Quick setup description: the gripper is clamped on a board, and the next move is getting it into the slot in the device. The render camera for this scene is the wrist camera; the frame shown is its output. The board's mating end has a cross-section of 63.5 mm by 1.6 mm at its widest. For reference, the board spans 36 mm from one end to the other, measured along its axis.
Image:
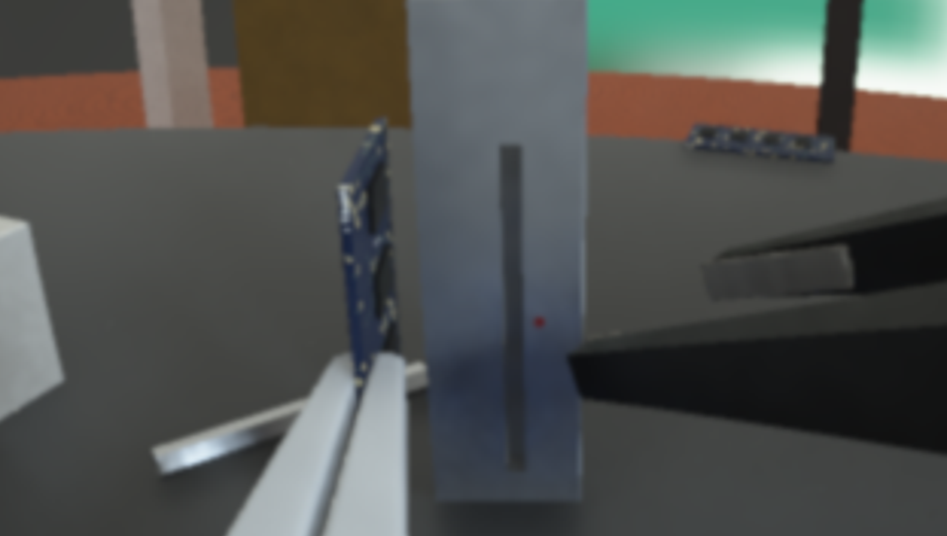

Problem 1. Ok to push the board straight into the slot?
Not yet. Shift the board 22.0 mm to the right and 1.9 mm further from the camera. Then slide it straight in.
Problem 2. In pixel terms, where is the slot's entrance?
(513, 321)
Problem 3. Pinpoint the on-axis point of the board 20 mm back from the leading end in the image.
(376, 346)
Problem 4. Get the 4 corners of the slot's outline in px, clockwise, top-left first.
(498, 144), (521, 144), (525, 472), (506, 472)
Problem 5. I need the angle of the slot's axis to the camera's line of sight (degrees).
27°
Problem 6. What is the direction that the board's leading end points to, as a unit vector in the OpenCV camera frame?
[0.00, -0.48, 0.88]
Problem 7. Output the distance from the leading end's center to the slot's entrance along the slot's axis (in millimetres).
1.3 mm
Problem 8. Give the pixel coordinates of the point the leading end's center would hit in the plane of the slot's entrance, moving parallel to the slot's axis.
(393, 289)
